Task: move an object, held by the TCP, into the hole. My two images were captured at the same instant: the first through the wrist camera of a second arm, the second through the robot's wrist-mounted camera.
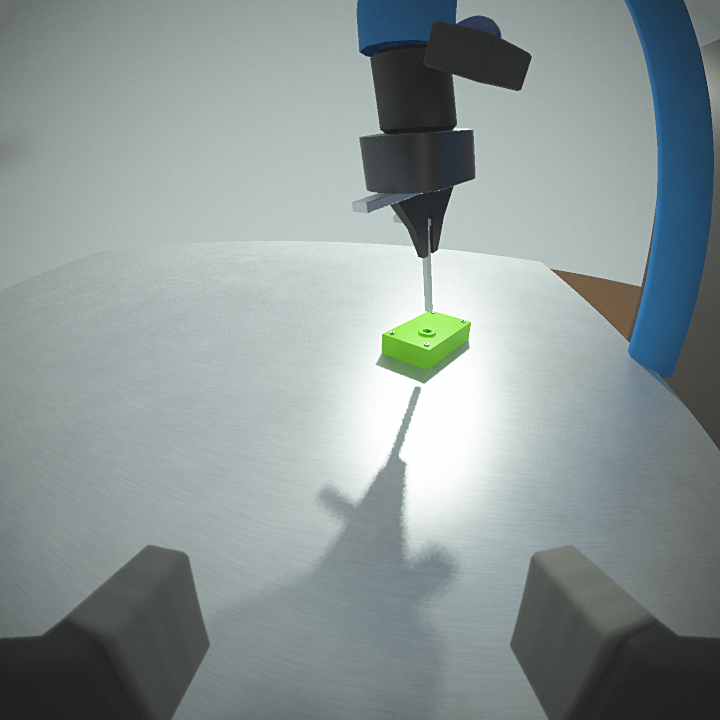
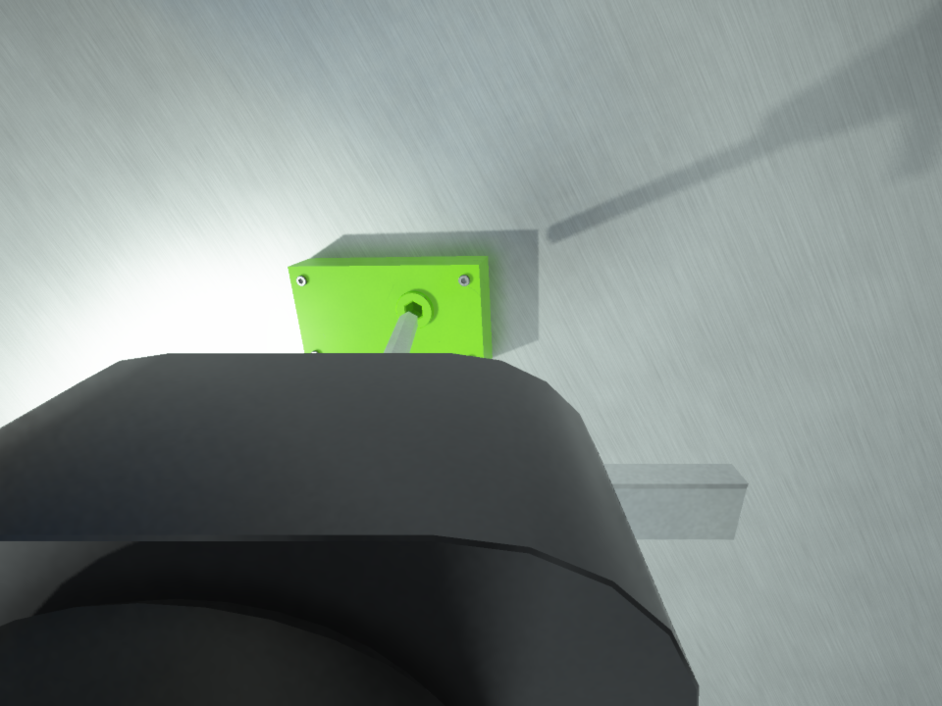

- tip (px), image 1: (428, 310)
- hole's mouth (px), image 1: (427, 330)
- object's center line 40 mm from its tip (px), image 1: (426, 261)
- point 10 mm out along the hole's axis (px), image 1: (428, 319)
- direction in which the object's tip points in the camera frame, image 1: [0.13, 0.78, 0.61]
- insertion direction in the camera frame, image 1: [-0.01, 0.88, 0.47]
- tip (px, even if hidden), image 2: (408, 320)
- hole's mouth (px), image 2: (413, 311)
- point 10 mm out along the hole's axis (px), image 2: (404, 319)
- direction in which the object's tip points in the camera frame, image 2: [0.00, -0.37, 0.93]
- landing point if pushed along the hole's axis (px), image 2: (426, 304)
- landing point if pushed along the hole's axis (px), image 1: (426, 333)

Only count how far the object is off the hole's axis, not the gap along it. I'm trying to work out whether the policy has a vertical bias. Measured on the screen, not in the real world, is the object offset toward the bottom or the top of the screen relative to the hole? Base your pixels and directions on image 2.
Top

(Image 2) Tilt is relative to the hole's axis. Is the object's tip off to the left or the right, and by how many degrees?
The left, 13°

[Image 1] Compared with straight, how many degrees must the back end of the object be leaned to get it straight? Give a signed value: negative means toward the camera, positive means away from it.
+11°

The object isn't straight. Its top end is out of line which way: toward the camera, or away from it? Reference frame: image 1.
toward
